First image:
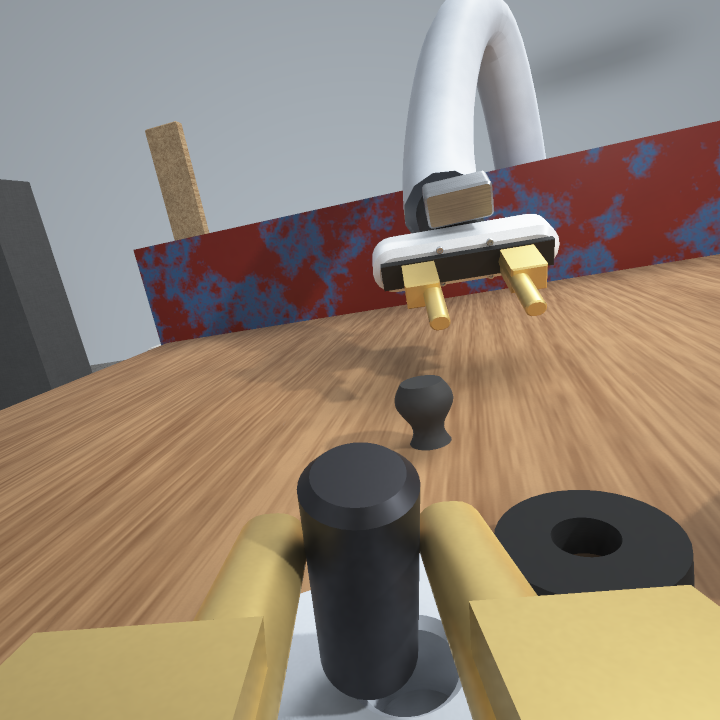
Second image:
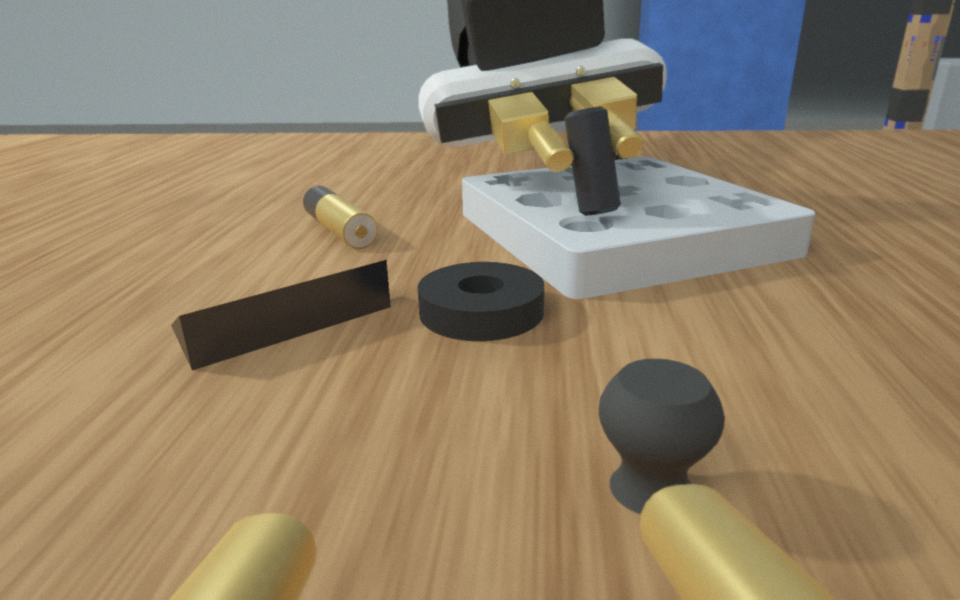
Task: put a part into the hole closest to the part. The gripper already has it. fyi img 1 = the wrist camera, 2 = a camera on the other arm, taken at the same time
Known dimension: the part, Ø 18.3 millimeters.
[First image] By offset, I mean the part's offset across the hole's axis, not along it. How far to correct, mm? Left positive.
-6.7 mm
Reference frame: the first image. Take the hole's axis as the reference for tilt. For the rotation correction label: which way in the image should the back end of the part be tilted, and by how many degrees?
Left, 6°
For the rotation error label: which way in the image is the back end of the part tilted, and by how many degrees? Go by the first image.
Right, 6°
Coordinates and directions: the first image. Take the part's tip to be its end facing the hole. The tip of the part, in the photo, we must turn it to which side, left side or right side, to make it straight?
right
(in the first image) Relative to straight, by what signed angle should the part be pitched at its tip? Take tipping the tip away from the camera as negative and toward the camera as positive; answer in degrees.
+15°
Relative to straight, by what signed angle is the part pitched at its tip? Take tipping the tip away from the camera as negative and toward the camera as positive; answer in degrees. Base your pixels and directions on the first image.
-15°
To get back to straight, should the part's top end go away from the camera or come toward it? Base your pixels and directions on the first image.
Away
